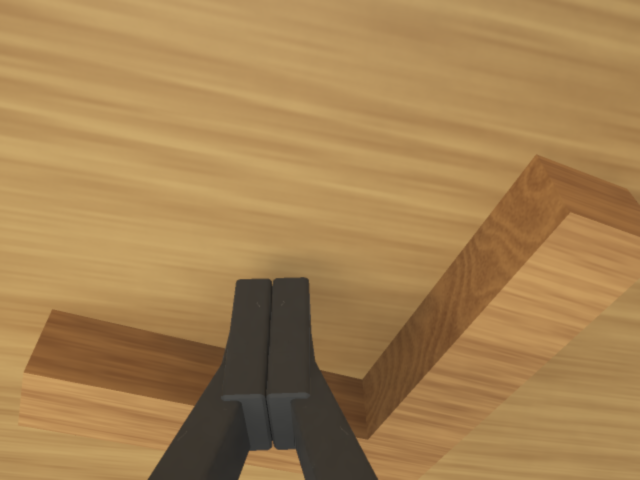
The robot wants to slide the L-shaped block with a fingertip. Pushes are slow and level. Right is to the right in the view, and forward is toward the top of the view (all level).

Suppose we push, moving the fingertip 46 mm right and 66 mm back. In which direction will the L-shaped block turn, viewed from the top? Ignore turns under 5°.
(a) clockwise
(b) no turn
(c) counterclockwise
a
